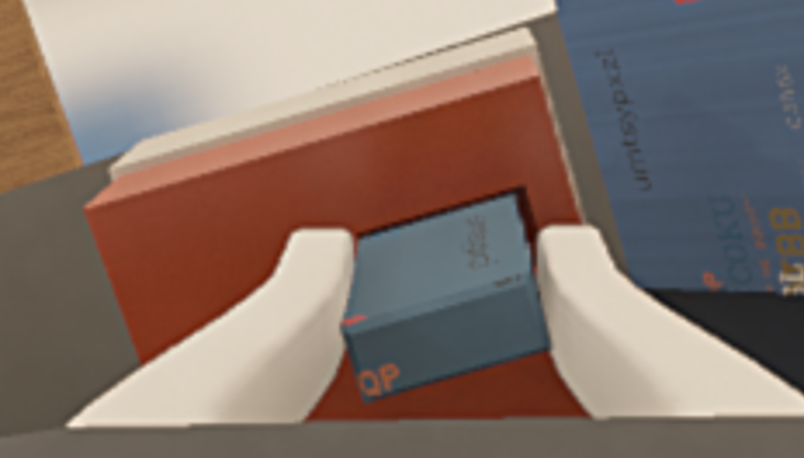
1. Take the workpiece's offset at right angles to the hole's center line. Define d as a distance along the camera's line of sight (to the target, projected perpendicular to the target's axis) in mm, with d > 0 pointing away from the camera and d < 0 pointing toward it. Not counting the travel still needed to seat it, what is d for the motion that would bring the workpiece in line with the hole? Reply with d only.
1
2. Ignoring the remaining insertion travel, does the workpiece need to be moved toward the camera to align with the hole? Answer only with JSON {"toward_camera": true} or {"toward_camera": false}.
{"toward_camera": false}
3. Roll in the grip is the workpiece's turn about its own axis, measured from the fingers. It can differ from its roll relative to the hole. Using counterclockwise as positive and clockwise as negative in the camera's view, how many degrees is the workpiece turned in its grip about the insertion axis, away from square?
+16°
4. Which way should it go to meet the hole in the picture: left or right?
Right
